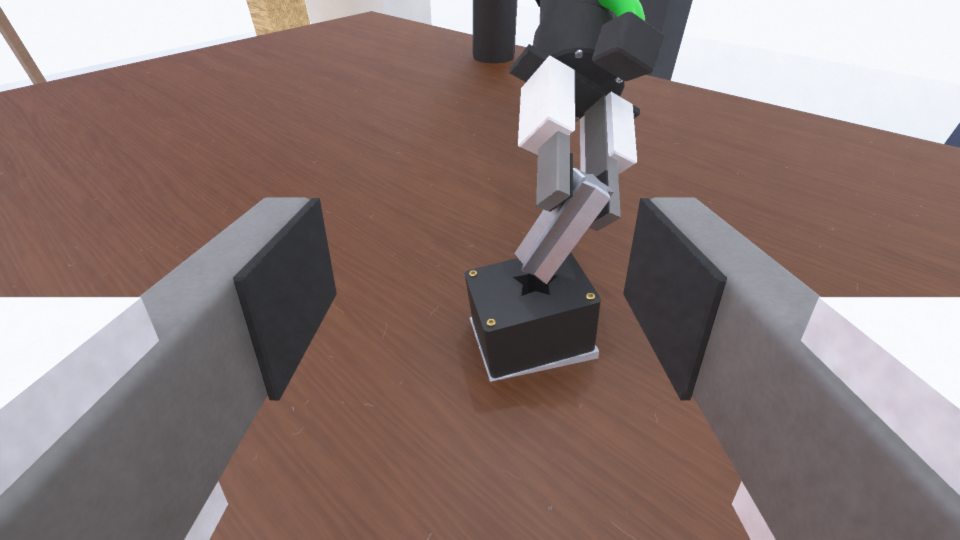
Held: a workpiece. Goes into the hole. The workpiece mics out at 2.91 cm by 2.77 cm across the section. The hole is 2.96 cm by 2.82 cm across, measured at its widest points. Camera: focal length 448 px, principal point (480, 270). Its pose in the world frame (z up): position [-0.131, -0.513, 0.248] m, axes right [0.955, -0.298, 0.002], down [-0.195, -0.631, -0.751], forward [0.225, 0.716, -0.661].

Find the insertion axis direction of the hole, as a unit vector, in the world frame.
[0.10, -0.01, -0.99]
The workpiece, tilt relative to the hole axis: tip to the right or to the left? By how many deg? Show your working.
Tip at (532, 268)
50 mm back along its center line: (577, 205)
If it were straight, that would be at (531, 203)
The difference has a component of 47.8 px to the right
At about 1.78 px/mm, that's 47.8 / 1.78 = 26.9 mm
Its back end leans asin(26.9 / 50) = 33° that way, so its tip points to the left
Answer: left, 33°
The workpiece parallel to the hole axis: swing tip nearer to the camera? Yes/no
no
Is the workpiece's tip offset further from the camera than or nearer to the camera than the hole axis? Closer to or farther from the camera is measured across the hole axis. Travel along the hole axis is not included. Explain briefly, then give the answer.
Tip at (532, 268), hole at (535, 281)
Gap along the axis ≈ 7.8 mm
Pushed straight in, it lands at (533, 277)
Its miss has a component of 3.9 px further from the camera
Scale that way ≈ 1.09 px/mm
Offset = 3.9 / 1.09 = 3.6 mm
Answer: further
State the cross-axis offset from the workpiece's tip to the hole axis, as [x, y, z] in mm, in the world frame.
[-0.1, -3.8, 0.0]
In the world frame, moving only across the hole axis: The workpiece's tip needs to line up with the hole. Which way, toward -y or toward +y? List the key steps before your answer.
Move to the right ≈ 1.3 mm, along [0.93, -0.37, 0.10]
Move further from the camera ≈ -3.6 mm, along [0.36, 0.93, 0.03]
y: 1.3 × -0.37 + -3.6 × 0.93 = -3.8 mm
Answer: -y
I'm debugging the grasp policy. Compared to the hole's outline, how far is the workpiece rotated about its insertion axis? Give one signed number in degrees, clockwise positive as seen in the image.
5°
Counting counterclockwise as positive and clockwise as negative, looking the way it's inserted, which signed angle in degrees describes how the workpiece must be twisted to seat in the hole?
5°
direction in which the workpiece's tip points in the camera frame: [-0.47, 0.74, 0.49]
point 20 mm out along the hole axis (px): (534, 258)
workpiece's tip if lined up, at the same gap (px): (535, 272)
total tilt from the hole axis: 35°
